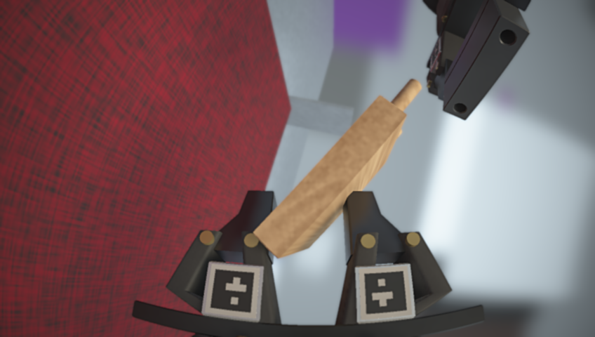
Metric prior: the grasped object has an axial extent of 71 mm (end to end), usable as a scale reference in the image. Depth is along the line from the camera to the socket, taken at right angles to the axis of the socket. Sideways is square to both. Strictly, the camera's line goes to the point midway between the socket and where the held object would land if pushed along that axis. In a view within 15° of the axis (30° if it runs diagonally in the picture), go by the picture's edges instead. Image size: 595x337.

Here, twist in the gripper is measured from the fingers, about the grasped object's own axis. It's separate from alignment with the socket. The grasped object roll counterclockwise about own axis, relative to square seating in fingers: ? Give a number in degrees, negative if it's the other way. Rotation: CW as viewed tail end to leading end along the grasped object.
12
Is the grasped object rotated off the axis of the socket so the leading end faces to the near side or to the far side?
Near side
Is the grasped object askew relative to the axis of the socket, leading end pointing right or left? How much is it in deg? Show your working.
Leading end at [406, 109]
50 mm back along its center line: [326, 202]
If it were straight, that would be at [375, 225]
The difference has a component of 58.0 px left
At about 2.75 px/mm, that's 58.0 / 2.75 = 21.1 mm
Its tail end leans asin(21.1 / 50) = 25° that way, so its leading end points right
=> Right, 25°
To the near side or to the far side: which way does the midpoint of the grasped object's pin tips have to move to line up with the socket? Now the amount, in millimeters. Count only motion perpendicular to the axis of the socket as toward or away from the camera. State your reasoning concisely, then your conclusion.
Leading end at [406, 109], socket at [482, 77]
Gap along the axis ≈ 7.1 mm
Pushed straight in, it lands at [408, 97]
Its miss has a component of 30.0 px to the far side
Scale that way ≈ 1.86 px/mm
Offset = 30.0 / 1.86 = 16.1 mm
=> Near side, 16.1 mm
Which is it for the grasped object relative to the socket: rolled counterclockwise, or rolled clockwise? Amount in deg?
Counterclockwise, 3°
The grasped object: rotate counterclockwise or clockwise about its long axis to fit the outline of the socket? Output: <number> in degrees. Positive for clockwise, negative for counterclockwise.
3
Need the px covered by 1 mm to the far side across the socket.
2.1
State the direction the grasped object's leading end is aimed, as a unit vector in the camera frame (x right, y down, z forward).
[0.68, -0.73, 0.05]
